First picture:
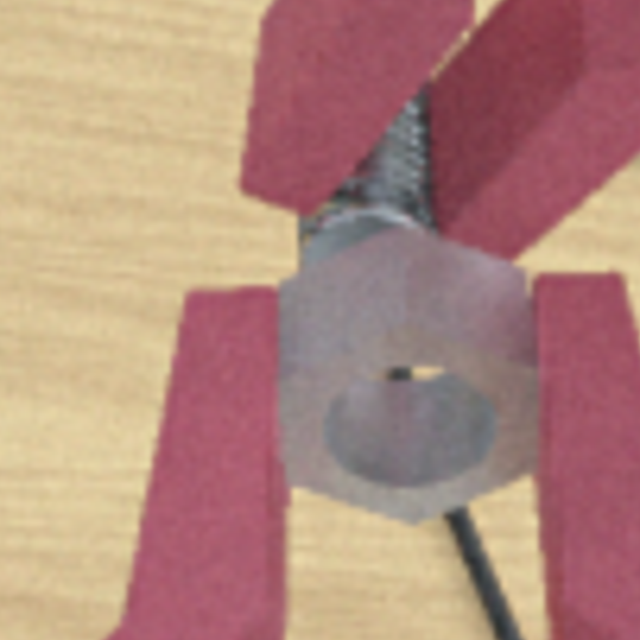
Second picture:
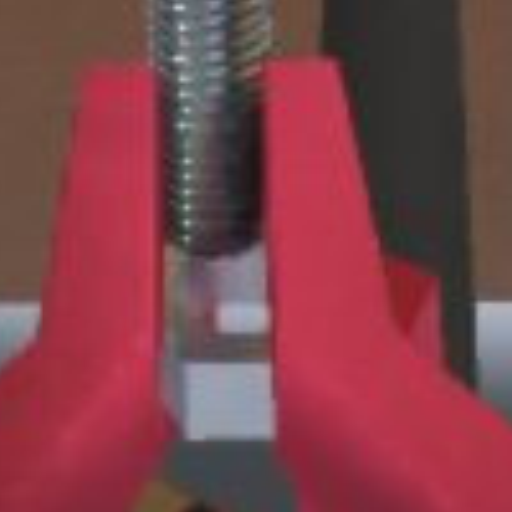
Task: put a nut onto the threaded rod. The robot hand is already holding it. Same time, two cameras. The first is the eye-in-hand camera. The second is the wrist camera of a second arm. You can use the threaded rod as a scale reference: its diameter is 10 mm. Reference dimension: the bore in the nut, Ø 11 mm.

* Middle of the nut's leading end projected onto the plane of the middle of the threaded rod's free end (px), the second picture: (239, 231)
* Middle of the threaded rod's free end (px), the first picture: (368, 264)
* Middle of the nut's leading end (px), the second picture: (240, 279)
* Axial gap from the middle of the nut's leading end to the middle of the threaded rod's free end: 5 mm
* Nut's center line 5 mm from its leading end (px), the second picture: (241, 324)
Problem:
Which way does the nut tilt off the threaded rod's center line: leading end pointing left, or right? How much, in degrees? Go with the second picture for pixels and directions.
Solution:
0°
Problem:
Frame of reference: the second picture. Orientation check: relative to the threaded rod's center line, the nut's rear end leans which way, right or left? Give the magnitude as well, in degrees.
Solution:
0°
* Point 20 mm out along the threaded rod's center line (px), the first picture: (371, 517)
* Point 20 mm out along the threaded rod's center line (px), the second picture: (218, 395)
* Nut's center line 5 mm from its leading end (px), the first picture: (408, 383)
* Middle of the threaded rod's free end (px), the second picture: (214, 219)
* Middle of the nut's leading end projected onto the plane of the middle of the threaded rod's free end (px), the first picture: (403, 261)
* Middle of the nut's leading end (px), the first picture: (406, 322)
